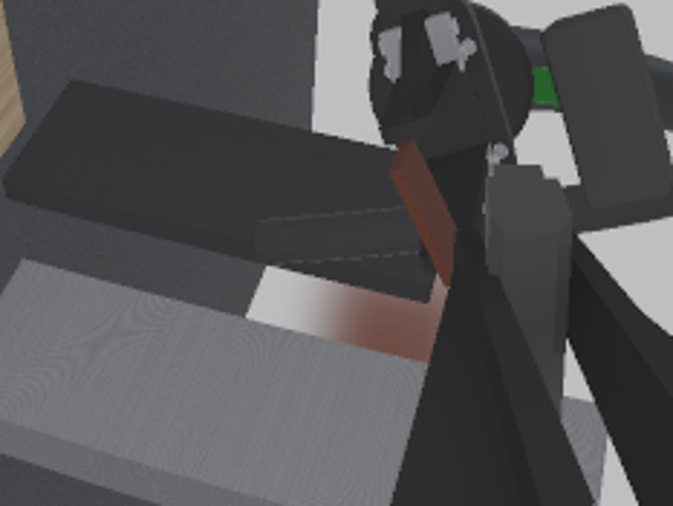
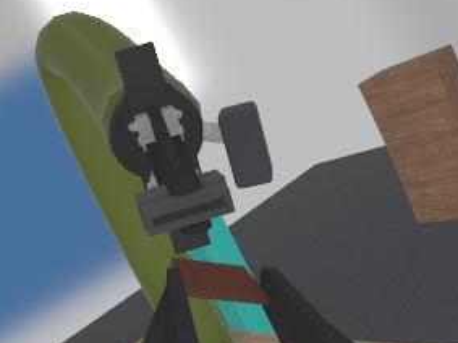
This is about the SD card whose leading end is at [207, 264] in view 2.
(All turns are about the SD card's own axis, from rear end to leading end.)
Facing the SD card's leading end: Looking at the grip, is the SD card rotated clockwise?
no
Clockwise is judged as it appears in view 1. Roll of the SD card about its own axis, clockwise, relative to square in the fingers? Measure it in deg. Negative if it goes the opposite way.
-8
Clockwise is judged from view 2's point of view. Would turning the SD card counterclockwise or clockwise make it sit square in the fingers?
counterclockwise
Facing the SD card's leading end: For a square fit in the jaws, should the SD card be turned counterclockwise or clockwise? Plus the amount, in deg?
clockwise, 8°
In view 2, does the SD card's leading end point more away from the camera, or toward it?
away
